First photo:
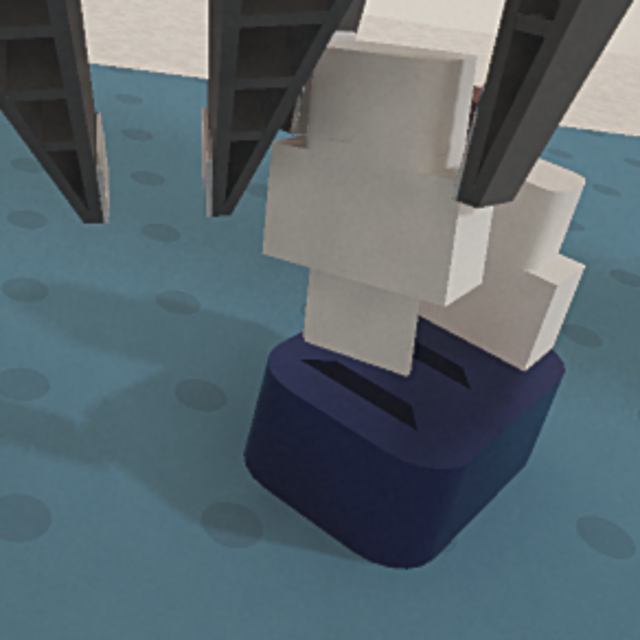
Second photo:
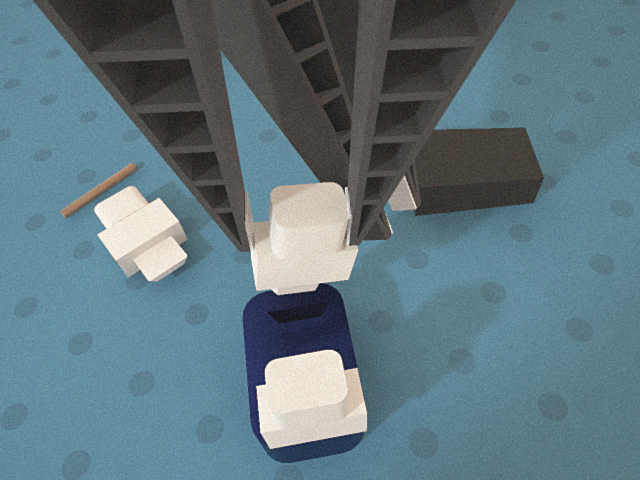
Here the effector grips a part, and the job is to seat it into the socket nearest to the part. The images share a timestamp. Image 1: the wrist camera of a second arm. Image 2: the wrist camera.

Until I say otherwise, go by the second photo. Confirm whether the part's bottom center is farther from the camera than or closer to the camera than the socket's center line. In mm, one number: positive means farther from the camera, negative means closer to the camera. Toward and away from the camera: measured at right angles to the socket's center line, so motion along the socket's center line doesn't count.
6.0
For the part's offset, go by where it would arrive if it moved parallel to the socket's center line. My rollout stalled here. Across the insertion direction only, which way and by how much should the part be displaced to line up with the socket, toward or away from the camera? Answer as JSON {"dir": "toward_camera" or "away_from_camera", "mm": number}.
{"dir": "toward_camera", "mm": 6.0}
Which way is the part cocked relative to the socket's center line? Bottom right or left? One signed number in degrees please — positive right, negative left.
-11
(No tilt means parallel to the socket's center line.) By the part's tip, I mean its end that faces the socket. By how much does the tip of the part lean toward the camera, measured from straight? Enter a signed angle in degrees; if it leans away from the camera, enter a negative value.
-3°
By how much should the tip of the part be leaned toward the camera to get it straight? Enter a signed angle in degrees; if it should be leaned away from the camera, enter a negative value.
3°
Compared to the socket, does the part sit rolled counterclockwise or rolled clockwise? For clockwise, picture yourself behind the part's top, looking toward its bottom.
counterclockwise
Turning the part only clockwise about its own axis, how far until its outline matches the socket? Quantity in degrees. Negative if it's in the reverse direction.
3
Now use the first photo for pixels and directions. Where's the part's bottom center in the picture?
x=359, y=355
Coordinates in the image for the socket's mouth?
x=364, y=388
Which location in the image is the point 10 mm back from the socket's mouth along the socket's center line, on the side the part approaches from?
x=378, y=343
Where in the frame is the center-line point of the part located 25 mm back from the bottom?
x=375, y=220
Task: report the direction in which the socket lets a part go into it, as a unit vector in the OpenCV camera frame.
[-0.18, 0.90, 0.41]
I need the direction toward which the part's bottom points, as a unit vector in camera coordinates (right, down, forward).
[-0.06, 0.96, 0.27]
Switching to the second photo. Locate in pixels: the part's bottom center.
x=295, y=289
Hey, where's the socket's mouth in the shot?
x=299, y=313
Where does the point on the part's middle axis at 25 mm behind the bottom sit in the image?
x=301, y=254
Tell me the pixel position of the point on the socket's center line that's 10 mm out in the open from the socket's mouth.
x=296, y=301
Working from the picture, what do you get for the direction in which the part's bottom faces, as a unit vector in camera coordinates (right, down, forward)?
[-0.12, 0.57, 0.81]
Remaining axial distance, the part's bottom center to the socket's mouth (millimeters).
9.5 mm
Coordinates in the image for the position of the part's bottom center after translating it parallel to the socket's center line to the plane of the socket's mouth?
x=298, y=300
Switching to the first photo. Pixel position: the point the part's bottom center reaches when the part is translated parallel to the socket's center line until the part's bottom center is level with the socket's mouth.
x=345, y=398
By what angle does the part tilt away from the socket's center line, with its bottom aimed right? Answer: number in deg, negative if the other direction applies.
9
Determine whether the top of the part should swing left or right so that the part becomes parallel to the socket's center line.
right
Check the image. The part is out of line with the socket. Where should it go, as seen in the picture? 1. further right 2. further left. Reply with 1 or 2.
1
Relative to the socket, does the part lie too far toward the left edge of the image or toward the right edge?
It lies too far toward the left edge.
